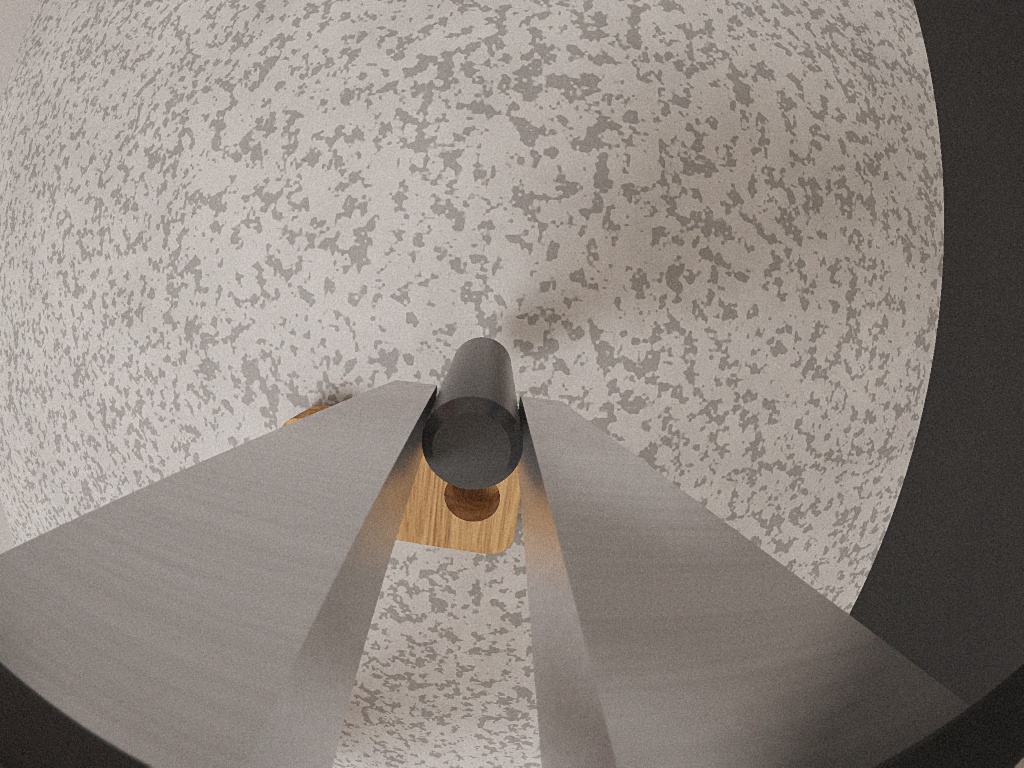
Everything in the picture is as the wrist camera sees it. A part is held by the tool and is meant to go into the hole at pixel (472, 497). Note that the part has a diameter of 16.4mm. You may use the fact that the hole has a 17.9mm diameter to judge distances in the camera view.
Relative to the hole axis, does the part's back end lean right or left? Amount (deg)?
4° right
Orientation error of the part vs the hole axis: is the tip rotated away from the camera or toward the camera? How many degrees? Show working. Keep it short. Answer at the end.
If it were straight, the part would be seen about 10° from end-on
It's seen about 13° from end-on
Its back end leans 13 - 10 = 3° away from the camera, so its tip points toward the camera
Answer: 3° toward
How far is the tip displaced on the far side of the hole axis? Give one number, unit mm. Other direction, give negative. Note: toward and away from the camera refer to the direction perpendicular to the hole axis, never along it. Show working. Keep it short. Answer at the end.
Tip at (482, 364), hole at (472, 497)
Gap along the axis ≈ 4.6 mm
Pushed straight in, it lands at (483, 362)
Its miss has a component of 133.3 px toward the camera
Scale that way ≈ 3.13 px/mm
Offset = 133.3 / 3.13 = 42.6 mm
Answer: -42.6
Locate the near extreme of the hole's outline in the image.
(479, 473)
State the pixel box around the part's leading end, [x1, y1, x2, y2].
[460, 343, 504, 385]
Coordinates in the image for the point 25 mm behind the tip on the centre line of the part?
(479, 389)
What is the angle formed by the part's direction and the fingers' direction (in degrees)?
0
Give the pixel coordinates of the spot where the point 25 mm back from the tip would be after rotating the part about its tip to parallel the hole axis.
(473, 381)
